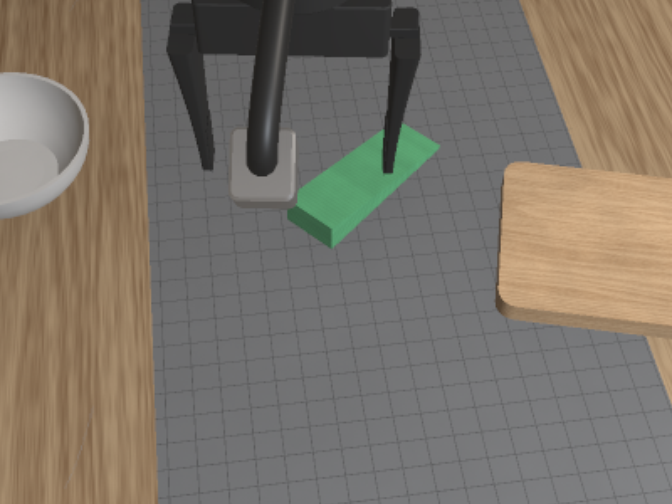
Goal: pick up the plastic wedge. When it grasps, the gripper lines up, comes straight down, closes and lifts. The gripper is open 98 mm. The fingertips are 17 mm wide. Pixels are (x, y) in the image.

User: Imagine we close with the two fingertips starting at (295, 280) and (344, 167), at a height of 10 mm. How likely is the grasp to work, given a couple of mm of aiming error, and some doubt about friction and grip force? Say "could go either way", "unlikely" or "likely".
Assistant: unlikely
